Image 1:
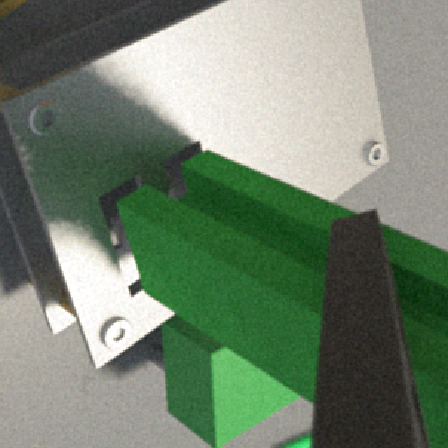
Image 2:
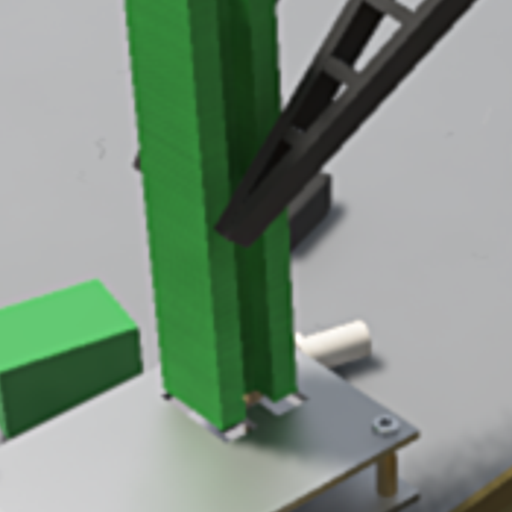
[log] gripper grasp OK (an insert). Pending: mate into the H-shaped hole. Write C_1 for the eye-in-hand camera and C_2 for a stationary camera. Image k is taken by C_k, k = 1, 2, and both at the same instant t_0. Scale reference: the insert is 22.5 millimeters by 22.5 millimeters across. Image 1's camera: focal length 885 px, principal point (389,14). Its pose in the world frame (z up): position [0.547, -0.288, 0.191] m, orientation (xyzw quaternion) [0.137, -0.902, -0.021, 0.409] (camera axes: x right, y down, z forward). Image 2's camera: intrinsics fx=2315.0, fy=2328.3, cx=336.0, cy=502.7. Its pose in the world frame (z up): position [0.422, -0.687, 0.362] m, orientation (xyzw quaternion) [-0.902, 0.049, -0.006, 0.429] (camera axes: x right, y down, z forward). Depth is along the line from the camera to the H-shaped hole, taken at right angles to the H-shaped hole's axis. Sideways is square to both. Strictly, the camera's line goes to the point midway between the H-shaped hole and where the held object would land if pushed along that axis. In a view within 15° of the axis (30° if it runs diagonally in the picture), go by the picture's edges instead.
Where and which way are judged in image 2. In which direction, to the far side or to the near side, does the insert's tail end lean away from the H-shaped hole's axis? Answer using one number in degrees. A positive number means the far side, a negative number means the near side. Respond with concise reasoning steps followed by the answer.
Leading end at (230,391)
50 mm back along its center line: (216,207)
If it were straight, that would be at (216,207)
The difference has a component of 0.5 px to the far side
At about 2.42 px/mm, that's 0.5 / 2.42 = 0.2 mm
Its tail end leans asin(0.2 / 50) = 0° that way
Answer: 0

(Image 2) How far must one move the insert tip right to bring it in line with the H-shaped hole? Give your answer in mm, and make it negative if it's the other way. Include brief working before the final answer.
Leading end at (230,391), H-shaped hole at (234,397)
Gap along the axis ≈ 2.0 mm
Pushed straight in, it lands at (230,398)
Its miss has a component of 3.9 px left
Scale that way ≈ 4.27 px/mm
Offset = 3.9 / 4.27 = 0.9 mm
Answer: 0.9

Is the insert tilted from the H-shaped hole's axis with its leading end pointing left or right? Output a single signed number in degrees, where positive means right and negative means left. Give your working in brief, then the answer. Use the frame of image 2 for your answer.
Leading end at (230,391)
50 mm back along its center line: (216,207)
If it were straight, that would be at (216,207)
The difference has a component of 0.6 px left
At about 4.54 px/mm, that's 0.6 / 4.54 = 0.1 mm
Its tail end leans asin(0.1 / 50) = 0° that way
Answer: 0
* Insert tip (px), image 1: (175,219)
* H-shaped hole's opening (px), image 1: (166,217)
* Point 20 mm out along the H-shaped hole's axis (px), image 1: (223,248)
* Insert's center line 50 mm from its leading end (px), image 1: (340,308)
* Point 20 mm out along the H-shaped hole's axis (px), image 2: (229,326)
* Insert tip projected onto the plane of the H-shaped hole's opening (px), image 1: (169,216)
